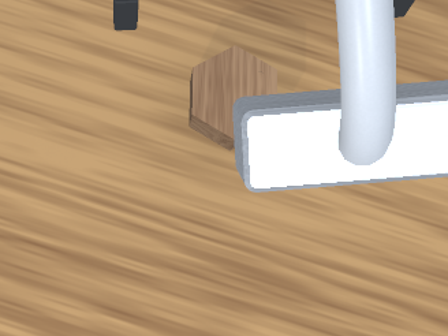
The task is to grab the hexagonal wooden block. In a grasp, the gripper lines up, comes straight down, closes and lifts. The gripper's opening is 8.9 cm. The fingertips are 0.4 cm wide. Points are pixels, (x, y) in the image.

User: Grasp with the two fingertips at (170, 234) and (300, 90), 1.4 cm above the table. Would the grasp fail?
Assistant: Yes
